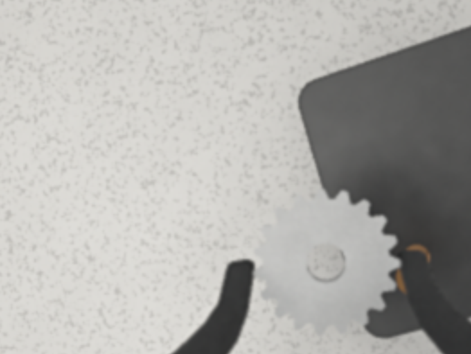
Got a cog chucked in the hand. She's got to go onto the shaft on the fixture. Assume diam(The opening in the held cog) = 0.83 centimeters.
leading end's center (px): (325, 260)
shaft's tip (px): (412, 279)
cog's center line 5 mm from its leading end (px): (326, 262)
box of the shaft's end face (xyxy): [402, 270, 422, 289]
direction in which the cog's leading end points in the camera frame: [0.02, -0.09, 1.00]

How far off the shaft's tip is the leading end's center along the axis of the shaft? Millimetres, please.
Can't tell exactly from nearly end-on: about 3 to 20 mm. A look from the side would help.
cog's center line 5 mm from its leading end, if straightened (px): (322, 263)
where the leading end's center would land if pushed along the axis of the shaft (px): (331, 255)

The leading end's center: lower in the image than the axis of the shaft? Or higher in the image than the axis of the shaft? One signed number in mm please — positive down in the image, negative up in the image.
-5.3

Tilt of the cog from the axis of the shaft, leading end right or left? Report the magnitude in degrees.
left, 9°

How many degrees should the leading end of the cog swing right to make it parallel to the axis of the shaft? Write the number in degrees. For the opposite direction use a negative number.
9

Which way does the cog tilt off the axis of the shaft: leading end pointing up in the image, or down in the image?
down

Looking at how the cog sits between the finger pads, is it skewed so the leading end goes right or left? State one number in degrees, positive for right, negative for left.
0
